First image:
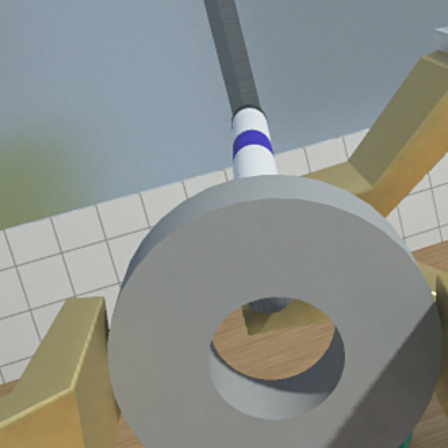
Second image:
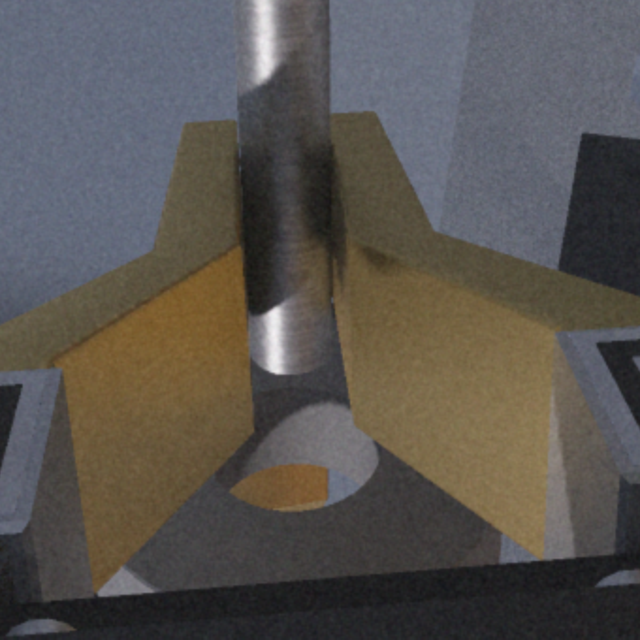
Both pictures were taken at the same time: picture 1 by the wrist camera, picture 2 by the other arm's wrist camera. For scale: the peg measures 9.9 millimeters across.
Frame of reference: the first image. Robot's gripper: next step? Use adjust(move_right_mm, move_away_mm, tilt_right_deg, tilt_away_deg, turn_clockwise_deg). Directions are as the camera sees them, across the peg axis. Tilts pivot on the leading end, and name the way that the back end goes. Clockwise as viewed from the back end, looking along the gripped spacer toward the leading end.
adjust(0.0, 0.0, 0, 0, 0)
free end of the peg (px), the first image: [268, 289]
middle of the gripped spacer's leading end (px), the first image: [272, 324]
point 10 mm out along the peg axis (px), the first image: [271, 311]
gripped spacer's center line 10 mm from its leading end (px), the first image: [275, 349]
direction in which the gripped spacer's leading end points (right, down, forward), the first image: [-0.06, -0.40, 0.91]
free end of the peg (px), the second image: [291, 347]
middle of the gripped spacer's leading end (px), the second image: [293, 445]
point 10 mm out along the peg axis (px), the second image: [292, 411]
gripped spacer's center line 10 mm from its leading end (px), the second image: [295, 503]
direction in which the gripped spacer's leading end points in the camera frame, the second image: [-0.01, -0.88, -0.48]
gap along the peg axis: 15.5 mm
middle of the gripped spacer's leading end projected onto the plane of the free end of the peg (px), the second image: [291, 347]
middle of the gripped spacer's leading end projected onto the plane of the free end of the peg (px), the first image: [268, 289]
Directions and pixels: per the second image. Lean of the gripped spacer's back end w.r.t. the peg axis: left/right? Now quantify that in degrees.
0 degrees
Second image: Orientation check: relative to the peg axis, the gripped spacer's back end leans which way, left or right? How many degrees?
0 degrees
